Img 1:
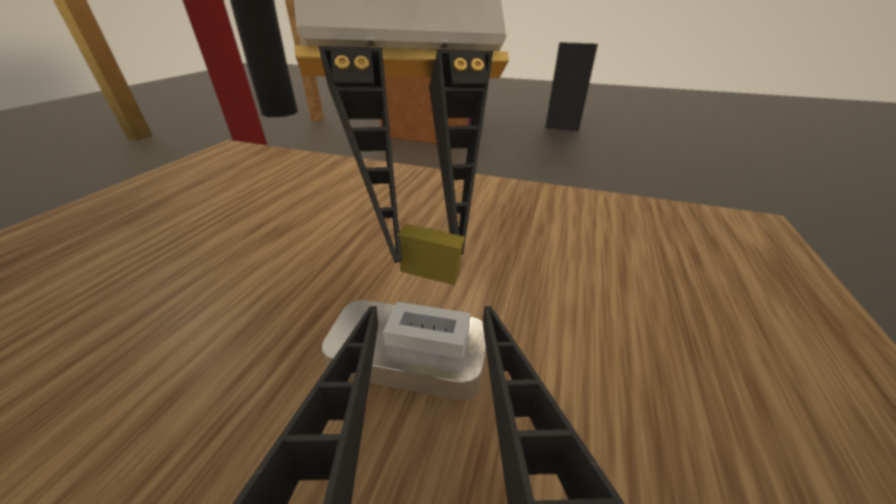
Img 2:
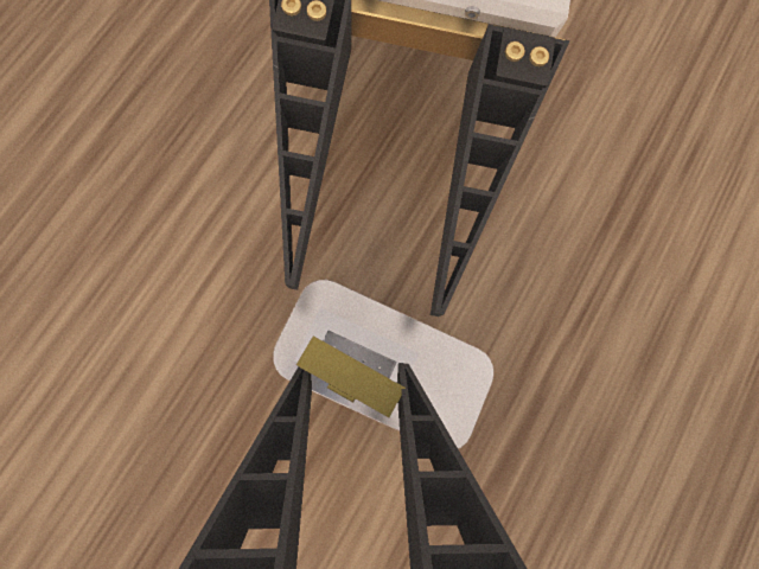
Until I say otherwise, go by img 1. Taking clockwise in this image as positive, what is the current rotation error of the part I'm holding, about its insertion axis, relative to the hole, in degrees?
+5°
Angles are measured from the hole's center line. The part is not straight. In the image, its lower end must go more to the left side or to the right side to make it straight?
right
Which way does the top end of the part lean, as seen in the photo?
Right
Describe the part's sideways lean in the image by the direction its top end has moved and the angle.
Right, 3°
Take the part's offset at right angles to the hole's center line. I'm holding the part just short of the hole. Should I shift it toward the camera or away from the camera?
I should shift it toward the camera.
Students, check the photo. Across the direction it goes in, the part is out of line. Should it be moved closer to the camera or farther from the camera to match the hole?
Closer
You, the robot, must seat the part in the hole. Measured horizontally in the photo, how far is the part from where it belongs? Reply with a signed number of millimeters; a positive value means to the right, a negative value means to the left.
+1.9 mm
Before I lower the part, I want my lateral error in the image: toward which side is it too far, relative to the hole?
The right.
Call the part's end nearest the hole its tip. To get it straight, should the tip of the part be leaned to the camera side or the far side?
Lean it 3° to the camera side.
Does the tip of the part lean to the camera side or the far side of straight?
It leans to the far side, by 3°.
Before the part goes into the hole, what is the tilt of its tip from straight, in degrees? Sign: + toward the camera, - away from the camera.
-3°
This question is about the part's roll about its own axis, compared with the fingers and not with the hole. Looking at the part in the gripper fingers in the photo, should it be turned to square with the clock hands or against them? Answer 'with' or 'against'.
against
